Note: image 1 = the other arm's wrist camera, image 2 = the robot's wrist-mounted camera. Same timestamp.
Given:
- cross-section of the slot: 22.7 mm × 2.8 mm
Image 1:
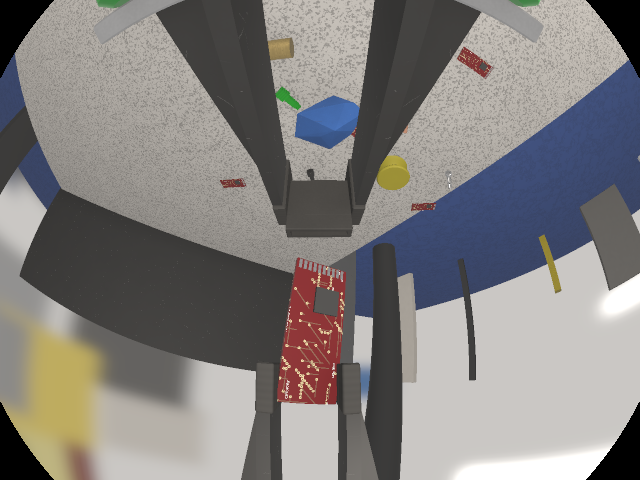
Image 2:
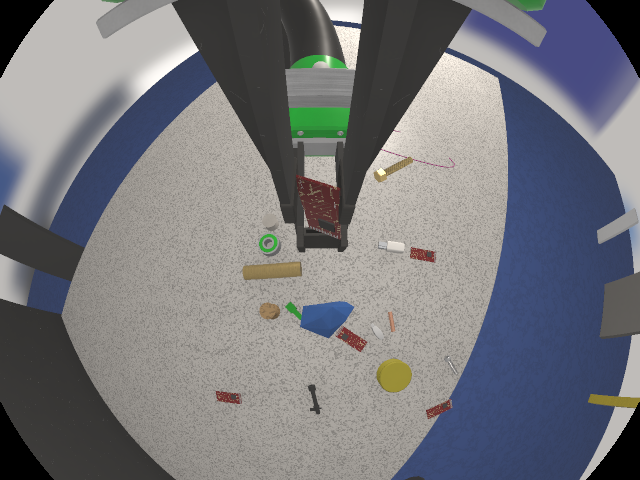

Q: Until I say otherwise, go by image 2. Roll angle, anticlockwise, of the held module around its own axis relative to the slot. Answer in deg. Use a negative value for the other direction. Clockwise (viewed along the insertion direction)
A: -26
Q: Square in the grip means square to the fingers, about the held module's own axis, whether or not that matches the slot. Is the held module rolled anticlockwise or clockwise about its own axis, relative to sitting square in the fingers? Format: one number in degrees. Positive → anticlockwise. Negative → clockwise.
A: -24
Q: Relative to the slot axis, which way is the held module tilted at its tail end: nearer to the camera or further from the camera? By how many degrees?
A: 1° further
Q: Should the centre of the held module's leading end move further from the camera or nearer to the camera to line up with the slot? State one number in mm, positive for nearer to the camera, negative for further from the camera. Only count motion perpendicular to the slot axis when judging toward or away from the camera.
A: -5.8
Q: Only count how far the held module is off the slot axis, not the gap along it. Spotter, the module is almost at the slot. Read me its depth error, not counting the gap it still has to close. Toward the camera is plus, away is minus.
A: +5.8 mm
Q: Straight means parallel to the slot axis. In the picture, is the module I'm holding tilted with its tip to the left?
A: No
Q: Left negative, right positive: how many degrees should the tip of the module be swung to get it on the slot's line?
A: -6°
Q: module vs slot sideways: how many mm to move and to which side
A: 1.8 mm, left
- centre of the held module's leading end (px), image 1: x=322, y=265
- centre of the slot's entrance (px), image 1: x=319, y=233
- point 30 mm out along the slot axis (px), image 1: x=319, y=307
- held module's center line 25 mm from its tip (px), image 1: x=315, y=327
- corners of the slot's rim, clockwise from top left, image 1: x=290, y=231, x=347, y=231, x=346, y=235, x=291, y=235
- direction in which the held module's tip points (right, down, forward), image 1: [0.10, -0.83, 0.54]
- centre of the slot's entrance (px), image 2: x=322, y=231
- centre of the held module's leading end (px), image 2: x=325, y=232
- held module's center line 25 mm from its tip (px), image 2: x=321, y=213
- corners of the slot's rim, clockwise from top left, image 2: x=306, y=229, x=338, y=229, x=339, y=233, x=306, y=233
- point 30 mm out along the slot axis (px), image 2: x=323, y=210
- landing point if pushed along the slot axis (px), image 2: x=324, y=239
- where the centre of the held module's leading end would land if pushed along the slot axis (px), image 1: x=321, y=241
